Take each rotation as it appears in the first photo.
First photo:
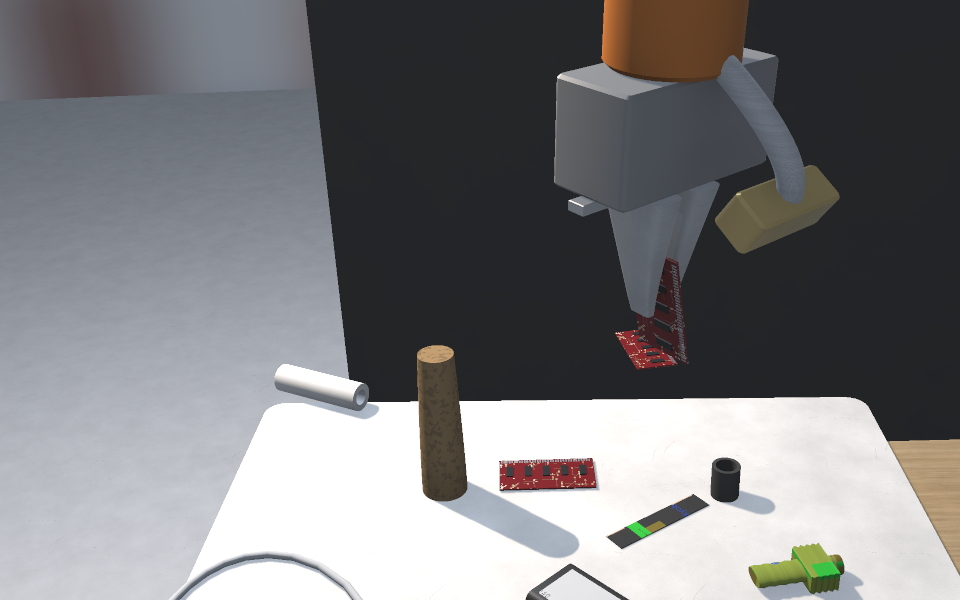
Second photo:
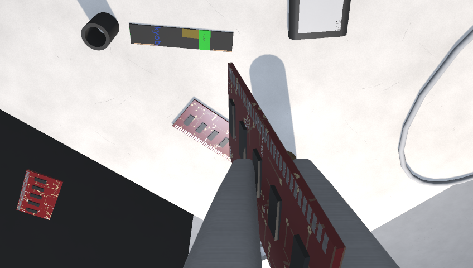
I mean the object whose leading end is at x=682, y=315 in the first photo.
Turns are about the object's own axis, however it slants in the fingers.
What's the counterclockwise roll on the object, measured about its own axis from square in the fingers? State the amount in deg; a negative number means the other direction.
+13.7
